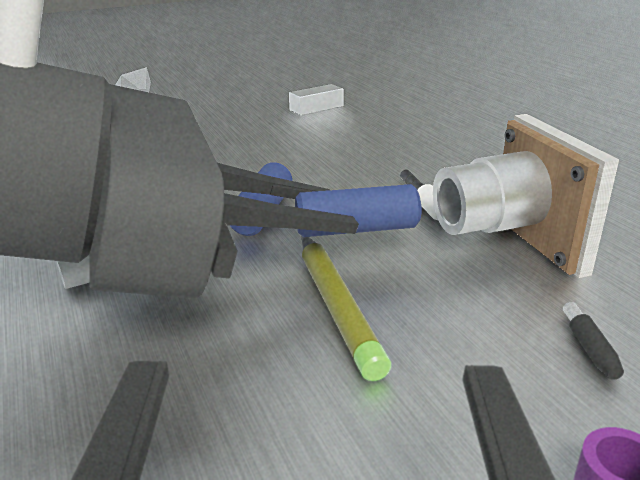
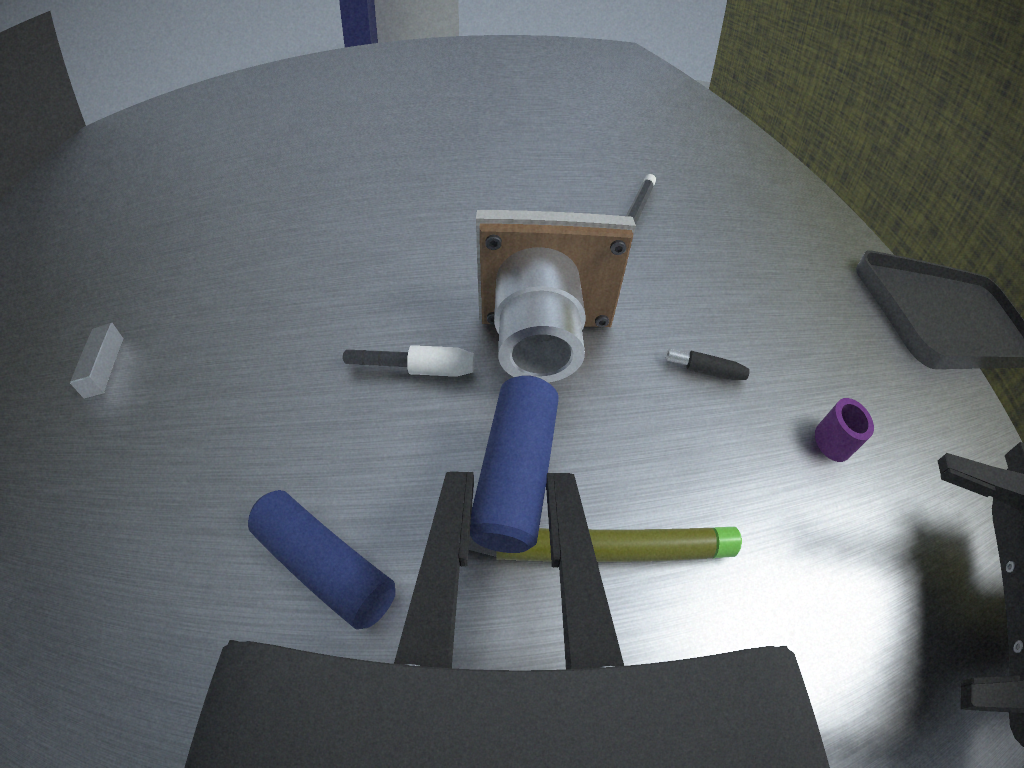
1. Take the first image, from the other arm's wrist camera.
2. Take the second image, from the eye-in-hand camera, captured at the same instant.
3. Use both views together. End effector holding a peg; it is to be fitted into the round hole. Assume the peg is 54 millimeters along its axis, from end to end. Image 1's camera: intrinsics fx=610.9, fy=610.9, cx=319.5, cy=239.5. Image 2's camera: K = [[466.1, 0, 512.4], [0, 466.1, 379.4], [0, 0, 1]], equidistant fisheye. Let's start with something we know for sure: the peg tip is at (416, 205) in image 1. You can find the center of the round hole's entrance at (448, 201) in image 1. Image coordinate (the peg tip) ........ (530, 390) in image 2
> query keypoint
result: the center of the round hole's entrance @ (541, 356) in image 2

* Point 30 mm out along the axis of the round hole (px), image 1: (387, 211)
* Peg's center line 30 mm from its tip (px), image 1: (351, 211)
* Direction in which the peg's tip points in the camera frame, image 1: [0.99, -0.09, 0.12]
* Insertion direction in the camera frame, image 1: [0.95, -0.17, 0.26]
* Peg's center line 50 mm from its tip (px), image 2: (503, 529)
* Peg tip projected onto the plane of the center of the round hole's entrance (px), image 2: (529, 359)
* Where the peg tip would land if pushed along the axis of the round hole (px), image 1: (443, 201)

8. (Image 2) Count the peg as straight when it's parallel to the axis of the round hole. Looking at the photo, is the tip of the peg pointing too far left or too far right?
It's pointing too far right.

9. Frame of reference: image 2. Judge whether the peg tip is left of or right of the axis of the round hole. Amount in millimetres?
Left, 4.4 mm

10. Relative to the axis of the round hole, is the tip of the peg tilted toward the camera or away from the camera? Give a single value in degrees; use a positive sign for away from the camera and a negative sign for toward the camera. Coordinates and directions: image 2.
1.2

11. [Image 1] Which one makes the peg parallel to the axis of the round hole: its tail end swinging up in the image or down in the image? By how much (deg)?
Down, 4.9°

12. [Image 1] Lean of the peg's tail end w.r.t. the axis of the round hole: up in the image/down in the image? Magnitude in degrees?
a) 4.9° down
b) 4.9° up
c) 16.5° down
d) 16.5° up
b
